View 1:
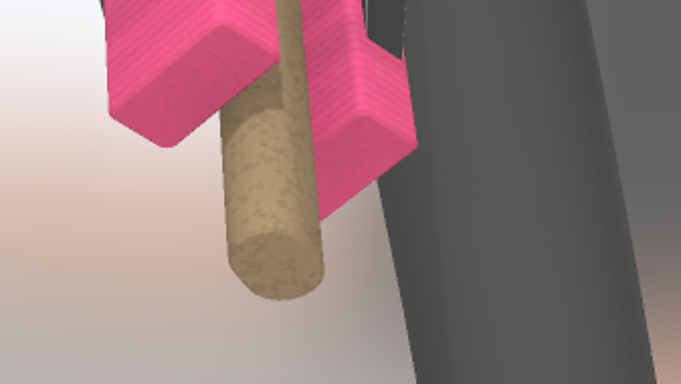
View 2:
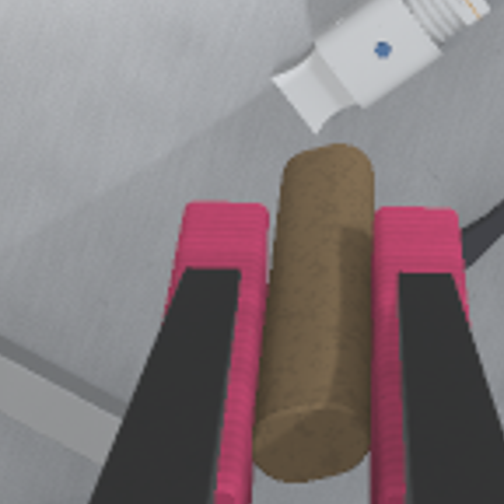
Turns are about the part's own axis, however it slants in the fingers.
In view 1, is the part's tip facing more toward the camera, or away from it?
toward
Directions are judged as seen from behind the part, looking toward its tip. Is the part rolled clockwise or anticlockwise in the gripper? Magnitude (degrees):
anticlockwise, 18°
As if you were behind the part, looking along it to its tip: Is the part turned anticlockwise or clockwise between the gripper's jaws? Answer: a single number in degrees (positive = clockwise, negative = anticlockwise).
-18
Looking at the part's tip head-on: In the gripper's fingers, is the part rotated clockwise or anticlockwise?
clockwise
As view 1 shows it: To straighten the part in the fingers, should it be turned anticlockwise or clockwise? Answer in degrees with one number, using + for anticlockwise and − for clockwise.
18
